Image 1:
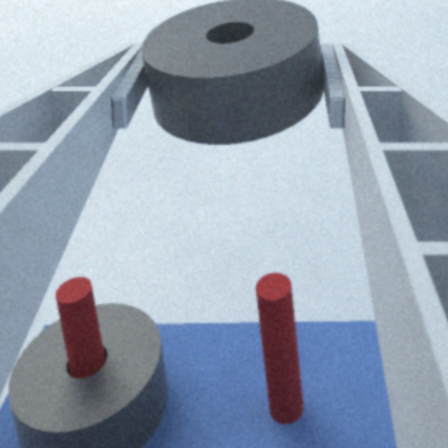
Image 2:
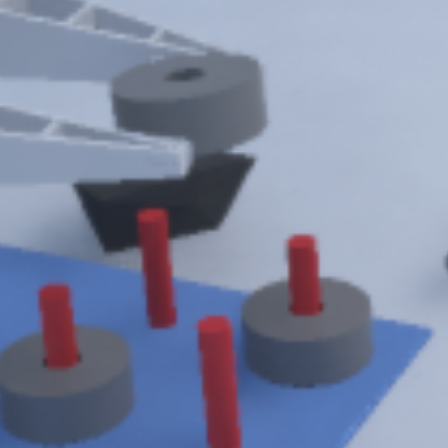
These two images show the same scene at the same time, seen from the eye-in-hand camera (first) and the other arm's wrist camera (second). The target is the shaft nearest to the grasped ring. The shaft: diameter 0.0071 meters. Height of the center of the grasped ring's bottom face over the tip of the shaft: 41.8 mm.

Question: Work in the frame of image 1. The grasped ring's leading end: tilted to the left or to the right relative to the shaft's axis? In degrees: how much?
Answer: 2° right
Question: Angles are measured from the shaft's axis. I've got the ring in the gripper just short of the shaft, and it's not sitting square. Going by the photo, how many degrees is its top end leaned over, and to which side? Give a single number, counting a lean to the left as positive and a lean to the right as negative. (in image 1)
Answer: 2°
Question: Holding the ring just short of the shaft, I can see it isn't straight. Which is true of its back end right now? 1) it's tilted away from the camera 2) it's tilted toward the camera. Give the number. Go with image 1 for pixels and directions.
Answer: 2
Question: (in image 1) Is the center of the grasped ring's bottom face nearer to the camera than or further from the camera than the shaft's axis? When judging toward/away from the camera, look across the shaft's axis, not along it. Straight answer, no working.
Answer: Nearer
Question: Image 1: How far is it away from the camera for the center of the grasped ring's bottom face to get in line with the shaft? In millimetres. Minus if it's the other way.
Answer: 1.7
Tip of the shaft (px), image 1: (273, 285)
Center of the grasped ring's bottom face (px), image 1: (239, 94)
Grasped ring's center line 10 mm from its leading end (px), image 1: (231, 43)
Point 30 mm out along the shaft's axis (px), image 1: (258, 147)
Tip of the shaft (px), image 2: (213, 324)
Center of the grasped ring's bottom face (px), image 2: (193, 132)
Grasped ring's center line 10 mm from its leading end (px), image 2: (186, 85)
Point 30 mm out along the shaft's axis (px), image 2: (202, 191)
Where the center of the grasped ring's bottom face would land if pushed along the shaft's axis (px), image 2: (210, 317)
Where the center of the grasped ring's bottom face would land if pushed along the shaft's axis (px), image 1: (261, 294)
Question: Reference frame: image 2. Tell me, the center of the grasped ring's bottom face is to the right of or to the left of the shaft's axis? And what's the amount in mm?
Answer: 0.6 mm left
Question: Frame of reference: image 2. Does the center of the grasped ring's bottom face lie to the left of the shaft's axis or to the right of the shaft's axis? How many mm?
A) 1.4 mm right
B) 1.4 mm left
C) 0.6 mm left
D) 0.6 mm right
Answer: C
